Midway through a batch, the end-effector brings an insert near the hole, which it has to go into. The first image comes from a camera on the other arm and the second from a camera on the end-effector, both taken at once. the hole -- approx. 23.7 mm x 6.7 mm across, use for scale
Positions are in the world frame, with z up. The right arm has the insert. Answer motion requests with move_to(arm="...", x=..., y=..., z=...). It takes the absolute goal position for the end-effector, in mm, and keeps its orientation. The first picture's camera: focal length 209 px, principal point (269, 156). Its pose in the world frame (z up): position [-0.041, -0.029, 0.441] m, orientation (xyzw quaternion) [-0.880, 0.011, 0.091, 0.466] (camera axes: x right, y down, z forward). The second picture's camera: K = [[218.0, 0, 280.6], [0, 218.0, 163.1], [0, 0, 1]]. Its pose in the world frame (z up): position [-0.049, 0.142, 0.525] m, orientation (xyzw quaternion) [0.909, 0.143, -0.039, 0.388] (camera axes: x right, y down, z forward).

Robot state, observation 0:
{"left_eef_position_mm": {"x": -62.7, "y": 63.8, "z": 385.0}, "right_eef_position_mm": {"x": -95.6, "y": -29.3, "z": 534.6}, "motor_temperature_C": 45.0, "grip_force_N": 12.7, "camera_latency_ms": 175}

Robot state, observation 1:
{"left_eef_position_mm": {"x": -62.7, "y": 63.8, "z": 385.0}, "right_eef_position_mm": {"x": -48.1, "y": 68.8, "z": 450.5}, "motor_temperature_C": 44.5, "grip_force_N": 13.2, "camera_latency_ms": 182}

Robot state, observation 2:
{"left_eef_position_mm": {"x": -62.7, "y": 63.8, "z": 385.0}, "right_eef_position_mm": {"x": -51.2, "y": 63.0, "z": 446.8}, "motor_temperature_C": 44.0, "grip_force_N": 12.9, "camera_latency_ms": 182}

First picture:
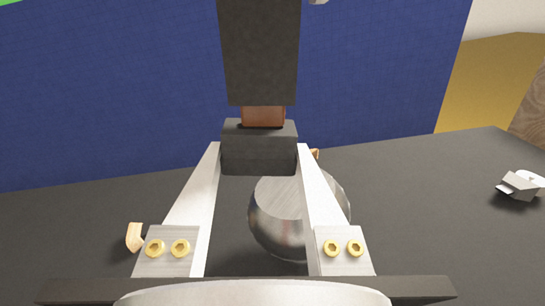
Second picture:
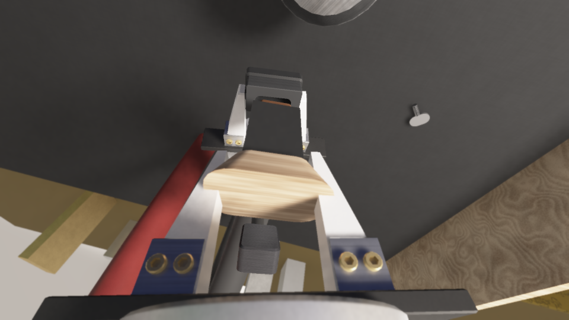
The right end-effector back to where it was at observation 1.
move_to(arm="right", x=-48.1, y=68.8, z=450.5)
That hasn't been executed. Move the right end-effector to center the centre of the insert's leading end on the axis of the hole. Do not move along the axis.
move_to(arm="right", x=-52.9, y=63.6, z=447.2)
